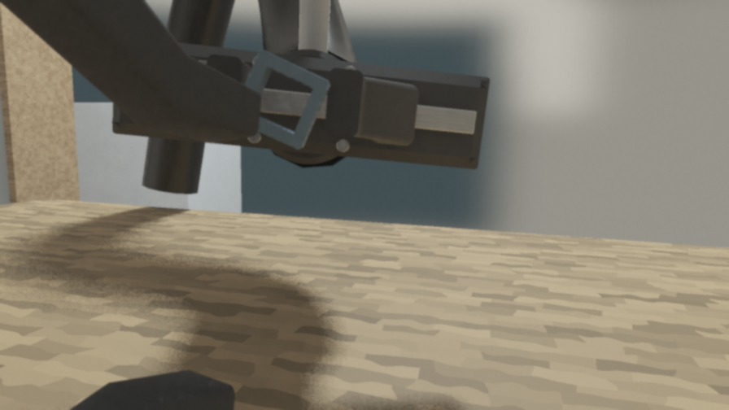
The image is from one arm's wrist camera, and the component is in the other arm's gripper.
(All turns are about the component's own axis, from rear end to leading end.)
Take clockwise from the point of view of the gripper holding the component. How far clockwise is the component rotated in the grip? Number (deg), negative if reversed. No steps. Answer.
-19
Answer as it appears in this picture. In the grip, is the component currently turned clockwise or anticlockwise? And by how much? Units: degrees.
Clockwise, 19 deg
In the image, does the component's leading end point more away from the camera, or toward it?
Toward
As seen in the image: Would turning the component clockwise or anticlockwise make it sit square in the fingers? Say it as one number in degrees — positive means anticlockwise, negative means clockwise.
+19
